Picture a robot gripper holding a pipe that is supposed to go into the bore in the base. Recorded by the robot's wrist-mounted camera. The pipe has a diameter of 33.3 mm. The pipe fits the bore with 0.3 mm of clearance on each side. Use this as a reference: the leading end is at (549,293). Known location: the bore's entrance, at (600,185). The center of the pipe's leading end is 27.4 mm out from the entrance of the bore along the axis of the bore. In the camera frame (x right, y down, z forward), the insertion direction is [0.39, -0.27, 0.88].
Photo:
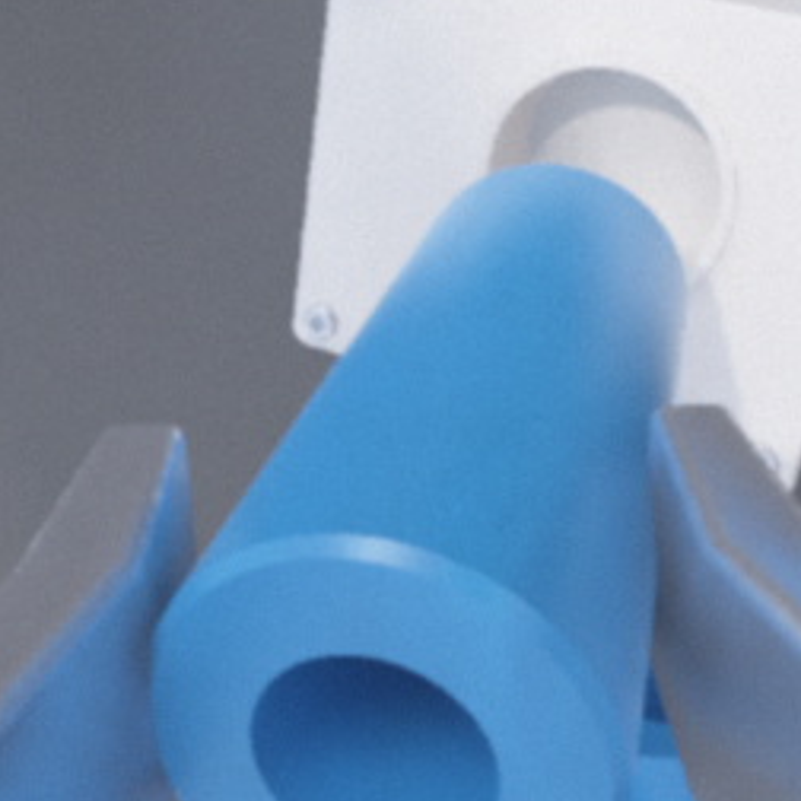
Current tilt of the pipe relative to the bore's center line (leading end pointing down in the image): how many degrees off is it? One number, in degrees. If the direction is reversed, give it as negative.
-3
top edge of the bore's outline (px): (605,67)
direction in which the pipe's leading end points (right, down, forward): [0.24, -0.34, 0.91]
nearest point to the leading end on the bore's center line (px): (541,242)
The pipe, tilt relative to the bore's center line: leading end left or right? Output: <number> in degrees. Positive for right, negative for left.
-9
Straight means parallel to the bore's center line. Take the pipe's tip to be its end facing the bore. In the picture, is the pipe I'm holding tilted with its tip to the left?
Yes
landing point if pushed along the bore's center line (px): (606,229)
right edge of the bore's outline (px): (721,199)
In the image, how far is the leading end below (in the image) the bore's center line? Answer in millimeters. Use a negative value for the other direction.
6.4
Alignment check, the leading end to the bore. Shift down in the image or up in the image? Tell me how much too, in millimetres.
up, 6.4 mm
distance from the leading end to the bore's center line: 6.5 mm
